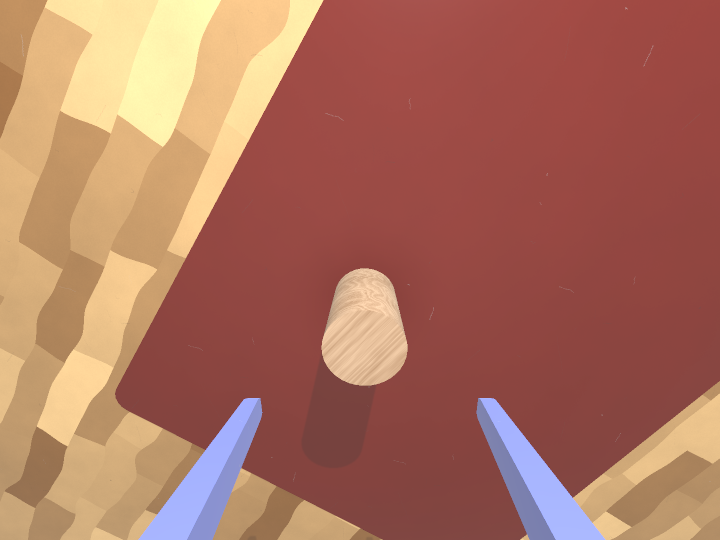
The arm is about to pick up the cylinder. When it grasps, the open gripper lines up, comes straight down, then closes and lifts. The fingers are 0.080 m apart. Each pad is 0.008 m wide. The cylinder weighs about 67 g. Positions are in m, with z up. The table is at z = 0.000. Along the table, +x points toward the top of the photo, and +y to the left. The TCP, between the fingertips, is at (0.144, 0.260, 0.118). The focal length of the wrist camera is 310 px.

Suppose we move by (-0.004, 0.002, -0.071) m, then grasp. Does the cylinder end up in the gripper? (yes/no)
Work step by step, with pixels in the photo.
Open fingertips: (297, 325) and (432, 324)
Their height above the table: 0.047 m
Way in: clear.
The fingers overlap it by 0.024 m from their tips.
Width at the pads: 0.044 m
Once gripped, the pads press on it head-on.
Weight: about 67 g
Center of mass: (364, 318), 0.002 m horizontally from the middle of where it's gripped
The pads can hold that.
Answer: yes

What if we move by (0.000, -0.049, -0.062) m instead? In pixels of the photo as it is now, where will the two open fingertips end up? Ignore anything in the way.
(383, 326) and (527, 325)

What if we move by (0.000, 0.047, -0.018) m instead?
(166, 373) and (351, 373)
